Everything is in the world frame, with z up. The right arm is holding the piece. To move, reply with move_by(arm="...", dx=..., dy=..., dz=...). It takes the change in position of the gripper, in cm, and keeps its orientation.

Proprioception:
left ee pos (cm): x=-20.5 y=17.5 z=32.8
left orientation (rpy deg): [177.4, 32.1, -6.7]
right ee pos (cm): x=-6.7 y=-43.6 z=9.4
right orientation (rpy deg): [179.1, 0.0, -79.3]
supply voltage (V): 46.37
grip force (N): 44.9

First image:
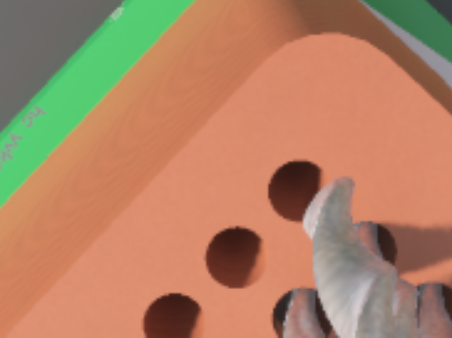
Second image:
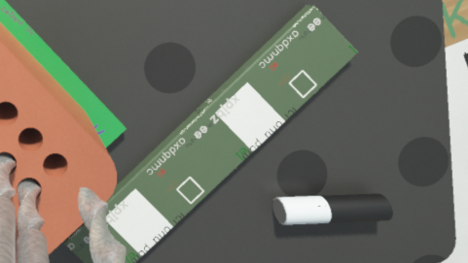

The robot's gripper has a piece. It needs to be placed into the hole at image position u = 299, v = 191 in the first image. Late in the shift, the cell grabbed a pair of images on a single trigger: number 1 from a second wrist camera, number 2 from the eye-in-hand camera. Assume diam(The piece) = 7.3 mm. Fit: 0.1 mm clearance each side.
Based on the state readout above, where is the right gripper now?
x=-6.7 y=-43.6 z=9.4
